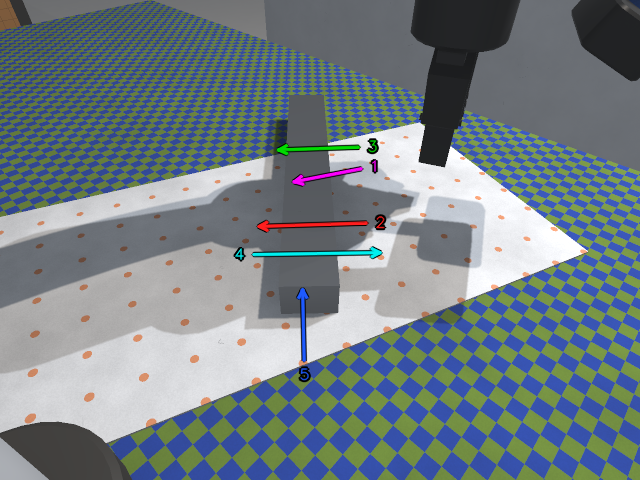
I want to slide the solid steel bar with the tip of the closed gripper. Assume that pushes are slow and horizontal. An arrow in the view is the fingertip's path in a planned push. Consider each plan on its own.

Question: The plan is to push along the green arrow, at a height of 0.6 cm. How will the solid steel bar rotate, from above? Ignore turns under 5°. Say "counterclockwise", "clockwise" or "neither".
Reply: counterclockwise

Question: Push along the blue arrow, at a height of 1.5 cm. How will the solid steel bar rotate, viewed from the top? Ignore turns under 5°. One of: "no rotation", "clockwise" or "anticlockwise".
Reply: no rotation

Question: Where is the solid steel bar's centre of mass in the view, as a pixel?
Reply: (307, 177)
